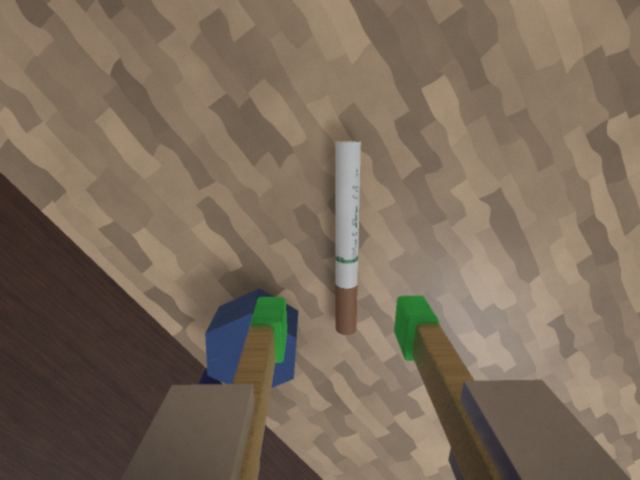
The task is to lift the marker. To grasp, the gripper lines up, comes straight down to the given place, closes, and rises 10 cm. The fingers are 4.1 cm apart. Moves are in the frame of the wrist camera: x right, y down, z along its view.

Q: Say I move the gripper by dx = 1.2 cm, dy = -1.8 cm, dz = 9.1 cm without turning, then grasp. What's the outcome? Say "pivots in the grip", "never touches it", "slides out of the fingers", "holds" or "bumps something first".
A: never touches it

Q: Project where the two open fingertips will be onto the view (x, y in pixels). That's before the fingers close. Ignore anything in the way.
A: (318, 255) and (380, 255)

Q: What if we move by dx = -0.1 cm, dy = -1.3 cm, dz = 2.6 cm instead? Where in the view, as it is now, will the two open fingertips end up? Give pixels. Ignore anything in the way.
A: (289, 273) and (378, 272)
